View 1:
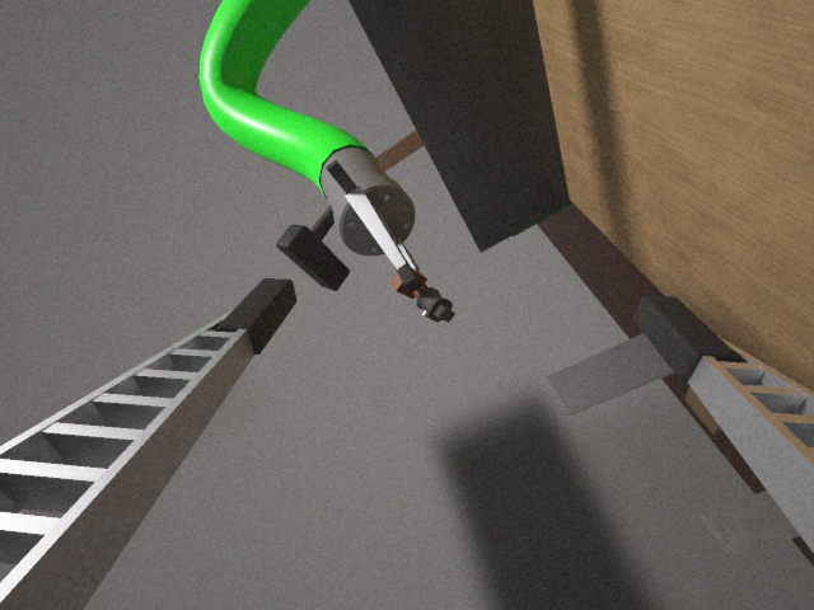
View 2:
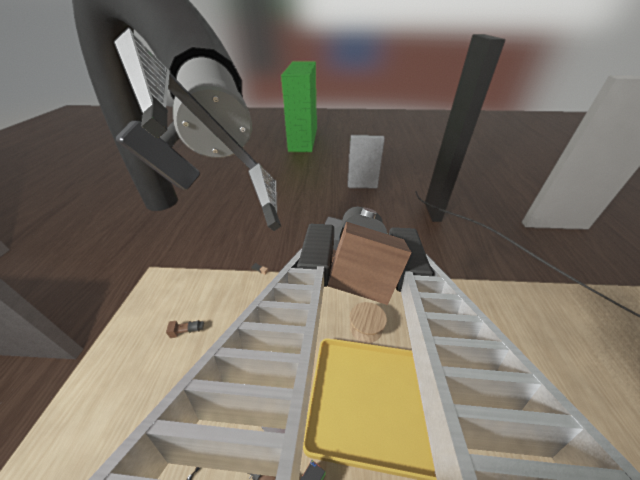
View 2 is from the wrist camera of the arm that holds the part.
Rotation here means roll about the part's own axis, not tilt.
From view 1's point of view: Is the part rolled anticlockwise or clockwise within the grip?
anticlockwise

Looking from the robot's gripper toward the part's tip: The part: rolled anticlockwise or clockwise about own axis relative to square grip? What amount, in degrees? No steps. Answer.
15 deg clockwise

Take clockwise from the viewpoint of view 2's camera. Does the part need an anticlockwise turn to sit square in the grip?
yes

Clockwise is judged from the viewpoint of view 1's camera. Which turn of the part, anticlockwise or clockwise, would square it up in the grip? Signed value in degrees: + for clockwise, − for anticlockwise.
15

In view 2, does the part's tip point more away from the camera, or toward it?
away
